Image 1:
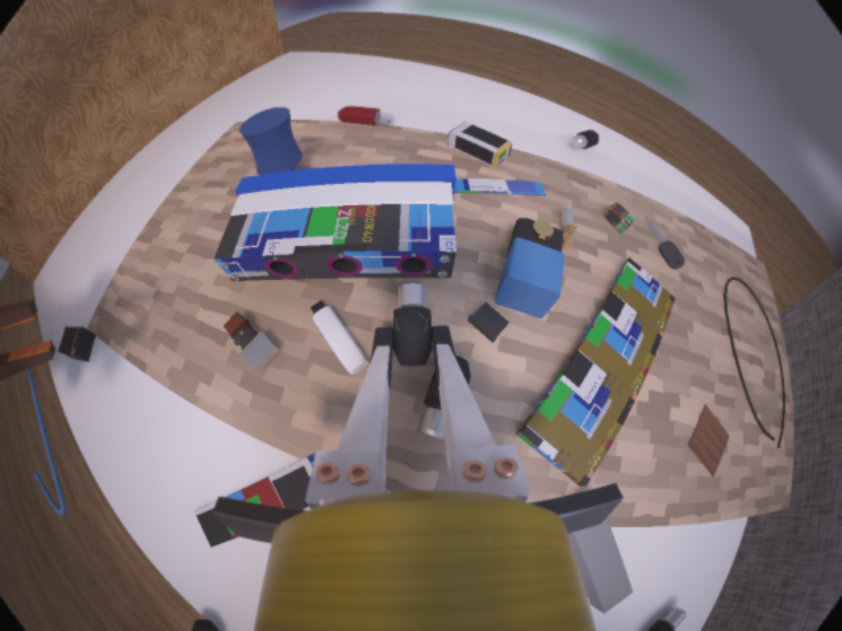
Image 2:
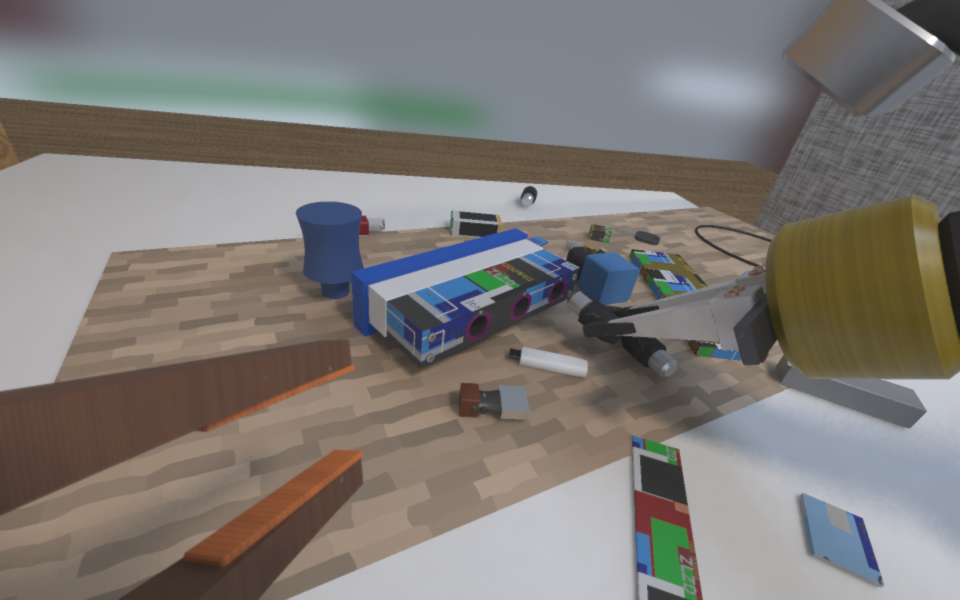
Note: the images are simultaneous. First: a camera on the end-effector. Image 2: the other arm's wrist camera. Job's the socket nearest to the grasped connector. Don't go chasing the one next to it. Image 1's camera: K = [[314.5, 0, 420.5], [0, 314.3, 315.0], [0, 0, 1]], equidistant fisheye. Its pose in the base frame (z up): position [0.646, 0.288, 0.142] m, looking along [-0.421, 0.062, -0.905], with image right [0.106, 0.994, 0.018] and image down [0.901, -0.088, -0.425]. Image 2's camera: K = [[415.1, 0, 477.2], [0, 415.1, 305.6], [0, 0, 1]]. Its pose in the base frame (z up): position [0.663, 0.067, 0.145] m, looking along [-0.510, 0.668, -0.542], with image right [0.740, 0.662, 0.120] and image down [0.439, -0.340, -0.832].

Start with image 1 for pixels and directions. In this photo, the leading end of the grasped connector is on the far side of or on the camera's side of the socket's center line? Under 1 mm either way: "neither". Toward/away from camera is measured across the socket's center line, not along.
Camera's side
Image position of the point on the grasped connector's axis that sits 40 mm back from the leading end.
(412, 364)
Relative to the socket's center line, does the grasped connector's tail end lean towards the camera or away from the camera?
Away
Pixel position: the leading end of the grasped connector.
(412, 284)
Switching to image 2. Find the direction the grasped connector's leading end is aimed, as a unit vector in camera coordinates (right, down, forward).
[-0.64, -0.62, 0.45]
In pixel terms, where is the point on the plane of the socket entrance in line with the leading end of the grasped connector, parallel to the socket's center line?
(557, 289)
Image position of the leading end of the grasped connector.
(571, 297)
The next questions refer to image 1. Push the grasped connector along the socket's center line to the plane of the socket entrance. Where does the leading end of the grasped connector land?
(412, 263)
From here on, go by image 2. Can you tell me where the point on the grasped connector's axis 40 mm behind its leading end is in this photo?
(619, 337)
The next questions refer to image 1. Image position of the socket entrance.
(413, 265)
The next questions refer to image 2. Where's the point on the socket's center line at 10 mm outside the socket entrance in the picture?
(568, 297)
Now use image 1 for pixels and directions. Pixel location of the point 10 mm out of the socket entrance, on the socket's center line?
(413, 281)
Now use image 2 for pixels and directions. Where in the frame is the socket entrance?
(557, 291)
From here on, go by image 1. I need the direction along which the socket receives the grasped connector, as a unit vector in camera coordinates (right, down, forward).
[-0.01, -0.91, 0.42]
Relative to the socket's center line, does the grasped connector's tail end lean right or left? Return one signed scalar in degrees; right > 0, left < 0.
1
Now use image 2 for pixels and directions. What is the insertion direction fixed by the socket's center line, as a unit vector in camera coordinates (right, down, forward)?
[-0.67, -0.47, 0.57]
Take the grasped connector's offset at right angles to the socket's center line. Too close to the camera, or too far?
Too close.
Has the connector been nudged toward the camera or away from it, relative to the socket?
Toward it
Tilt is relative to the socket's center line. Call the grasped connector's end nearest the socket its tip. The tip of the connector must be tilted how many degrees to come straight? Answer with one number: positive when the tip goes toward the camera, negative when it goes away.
-7°
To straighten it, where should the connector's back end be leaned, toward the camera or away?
It should be leaned toward the camera.
